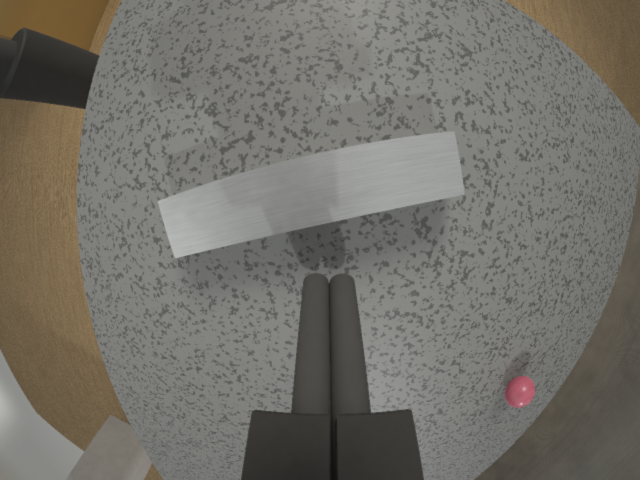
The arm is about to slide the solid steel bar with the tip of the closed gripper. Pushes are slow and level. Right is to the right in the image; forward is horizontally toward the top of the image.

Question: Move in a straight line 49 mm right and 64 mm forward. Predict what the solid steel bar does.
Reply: It slides, and turns counterclockwise by about 15° (seen from above).

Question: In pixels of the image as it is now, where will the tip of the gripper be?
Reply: [424, 168]

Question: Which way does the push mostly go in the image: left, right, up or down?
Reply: up

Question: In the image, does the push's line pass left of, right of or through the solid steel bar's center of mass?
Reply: Right of it

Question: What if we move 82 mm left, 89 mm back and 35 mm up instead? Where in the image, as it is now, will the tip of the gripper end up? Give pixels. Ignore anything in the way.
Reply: [202, 421]

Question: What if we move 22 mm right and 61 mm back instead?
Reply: [360, 366]
